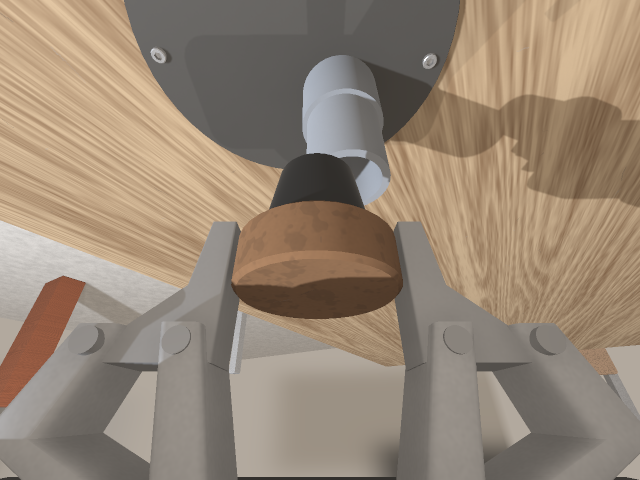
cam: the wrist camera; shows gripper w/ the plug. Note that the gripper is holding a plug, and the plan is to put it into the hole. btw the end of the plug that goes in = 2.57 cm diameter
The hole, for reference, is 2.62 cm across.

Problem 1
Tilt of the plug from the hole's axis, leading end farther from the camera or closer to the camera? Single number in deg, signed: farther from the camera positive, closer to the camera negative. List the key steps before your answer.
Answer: Leading end at [317, 182]
30 mm back along its center line: [317, 282]
If it were straight, that would be at [319, 282]
The difference has a component of 0.1 px closer to the camera
At about 1.86 px/mm, that's 0.1 / 1.86 = 0.1 mm
Its tail end leans asin(0.1 / 30) = 0° that way
Answer: 0
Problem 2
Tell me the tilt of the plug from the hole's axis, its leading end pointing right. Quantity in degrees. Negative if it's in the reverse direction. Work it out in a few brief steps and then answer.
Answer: Leading end at [317, 182]
30 mm back along its center line: [317, 282]
If it were straight, that would be at [319, 282]
The difference has a component of 2.1 px left
At about 4.53 px/mm, that's 2.1 / 4.53 = 0.5 mm
Its tail end leans asin(0.5 / 30) = 1° that way, so its leading end points right
Answer: 1
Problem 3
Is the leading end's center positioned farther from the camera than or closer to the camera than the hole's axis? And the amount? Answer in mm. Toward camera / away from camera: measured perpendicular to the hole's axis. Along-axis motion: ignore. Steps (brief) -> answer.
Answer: Leading end at [317, 182], hole at [348, 182]
Gap along the axis ≈ 20.8 mm
Pushed straight in, it lands at [316, 134]
Its miss has a component of 51.2 px closer to the camera
Scale that way ≈ 2.19 px/mm
Offset = 51.2 / 2.19 = 23.4 mm
Answer: closer, 23.4 mm
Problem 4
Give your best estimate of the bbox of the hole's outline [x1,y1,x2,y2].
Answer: [314, 156, 382, 204]
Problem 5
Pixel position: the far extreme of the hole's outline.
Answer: [348, 204]
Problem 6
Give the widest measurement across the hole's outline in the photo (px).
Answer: 69 px
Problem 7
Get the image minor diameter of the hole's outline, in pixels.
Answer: 47 px
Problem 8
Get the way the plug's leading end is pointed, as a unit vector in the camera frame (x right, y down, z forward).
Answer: [0.00, -0.85, 0.53]
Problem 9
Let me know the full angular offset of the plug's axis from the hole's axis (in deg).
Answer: 1°
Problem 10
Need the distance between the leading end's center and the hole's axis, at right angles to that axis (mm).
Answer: 25.4 mm
